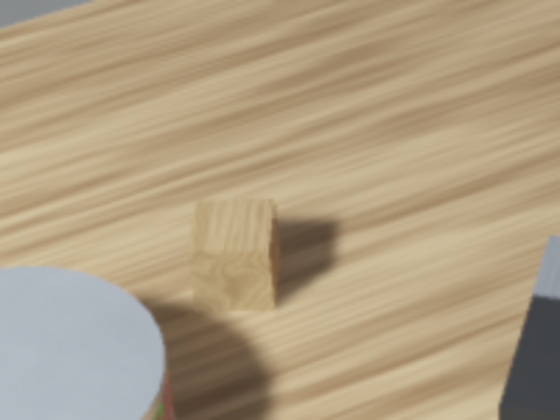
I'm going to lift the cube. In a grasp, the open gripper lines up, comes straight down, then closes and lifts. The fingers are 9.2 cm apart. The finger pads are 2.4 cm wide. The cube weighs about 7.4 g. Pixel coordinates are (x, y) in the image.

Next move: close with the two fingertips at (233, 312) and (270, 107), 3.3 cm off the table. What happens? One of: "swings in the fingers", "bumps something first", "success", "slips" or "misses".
misses
